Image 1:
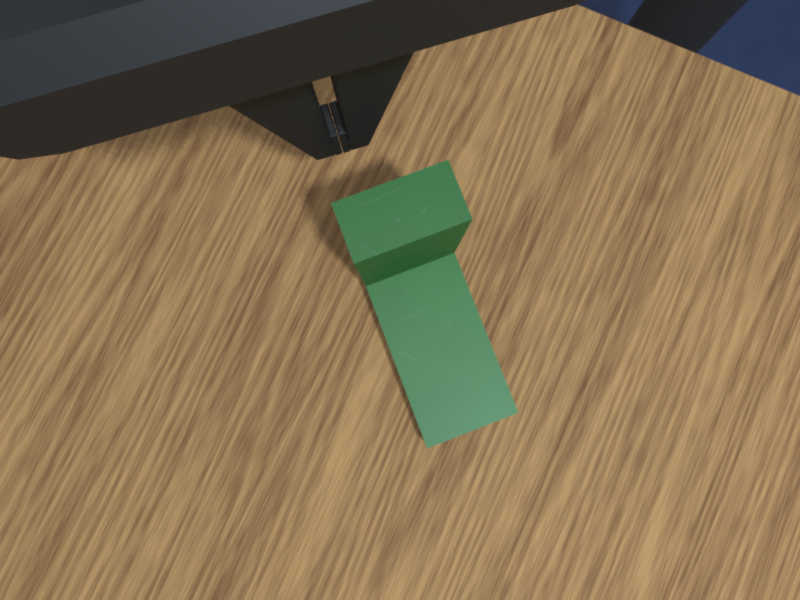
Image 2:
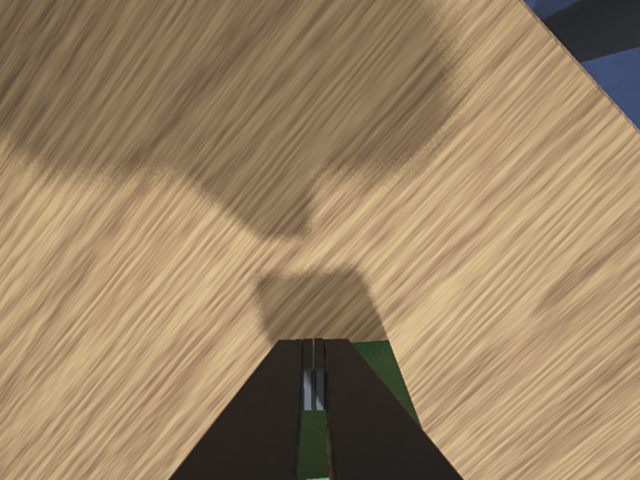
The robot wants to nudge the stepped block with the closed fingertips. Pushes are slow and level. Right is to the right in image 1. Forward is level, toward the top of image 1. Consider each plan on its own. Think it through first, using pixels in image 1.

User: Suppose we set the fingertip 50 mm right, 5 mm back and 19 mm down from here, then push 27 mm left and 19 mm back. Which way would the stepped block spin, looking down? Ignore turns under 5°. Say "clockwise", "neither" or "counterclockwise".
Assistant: Center of mass: (417, 283)
Path: (486, 175) to (409, 228)
Looking along the push, its line passes 17 mm right of the center of mass.
Pushing on the right turns it counterclockwise.
Answer: counterclockwise

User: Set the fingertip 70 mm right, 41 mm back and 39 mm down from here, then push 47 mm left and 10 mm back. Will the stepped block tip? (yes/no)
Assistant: Center of mass: (417, 283)
Path: (530, 283) to (408, 309)
The push is 8 mm up, and the edge of the base is 20 mm past the center of mass.
Tipping takes table friction over about 2.5, and most tables have less.
Answer: no

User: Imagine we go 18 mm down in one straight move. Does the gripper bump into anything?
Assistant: Path of the gripper's tip: (338, 138) to (345, 160)
Height above the table: 47 mm to 29 mm
Nothing is in the way.
Answer: No.
